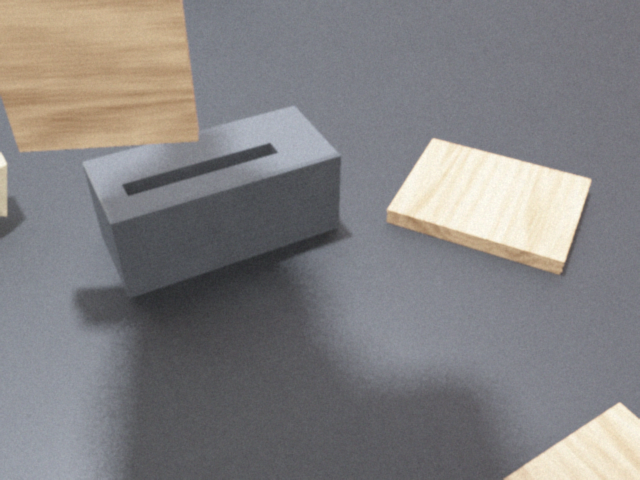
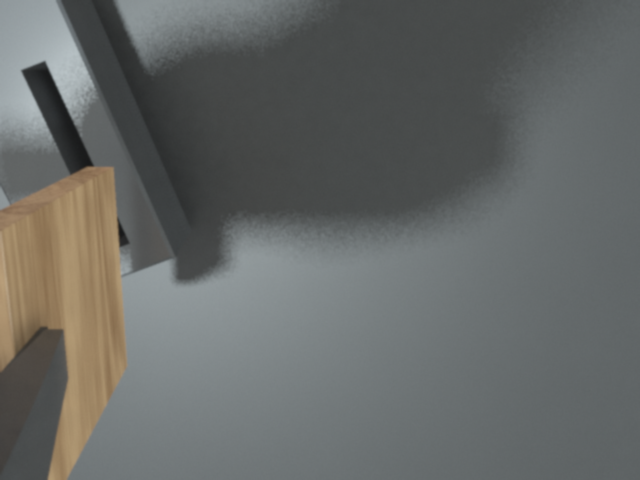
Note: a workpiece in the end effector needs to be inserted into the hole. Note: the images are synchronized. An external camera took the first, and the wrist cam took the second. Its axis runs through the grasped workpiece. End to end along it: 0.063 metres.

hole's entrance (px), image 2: (77, 160)
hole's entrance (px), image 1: (202, 168)
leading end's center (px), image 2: (108, 270)
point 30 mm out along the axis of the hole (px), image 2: (35, 178)
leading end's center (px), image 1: (111, 141)
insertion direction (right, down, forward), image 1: [0.00, 0.74, 0.67]
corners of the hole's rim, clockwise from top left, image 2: (20, 70), (45, 60), (130, 243), (107, 252)
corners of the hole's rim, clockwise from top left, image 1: (121, 184), (270, 142), (278, 152), (127, 196)
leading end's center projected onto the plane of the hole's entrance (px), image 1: (123, 195)
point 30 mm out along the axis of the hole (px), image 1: (191, 85)
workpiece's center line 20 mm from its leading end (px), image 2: (84, 297)
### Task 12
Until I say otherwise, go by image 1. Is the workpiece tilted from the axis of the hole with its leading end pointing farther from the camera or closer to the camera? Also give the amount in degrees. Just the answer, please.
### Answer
0°
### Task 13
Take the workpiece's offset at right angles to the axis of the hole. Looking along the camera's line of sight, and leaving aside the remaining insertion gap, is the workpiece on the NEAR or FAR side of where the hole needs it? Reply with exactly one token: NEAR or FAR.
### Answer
NEAR
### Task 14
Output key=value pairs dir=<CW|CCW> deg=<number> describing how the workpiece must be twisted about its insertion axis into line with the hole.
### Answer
dir=CCW deg=21
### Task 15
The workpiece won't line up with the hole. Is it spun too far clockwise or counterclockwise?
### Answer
It's spun 21° too far clockwise.
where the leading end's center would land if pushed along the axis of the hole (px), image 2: (127, 248)
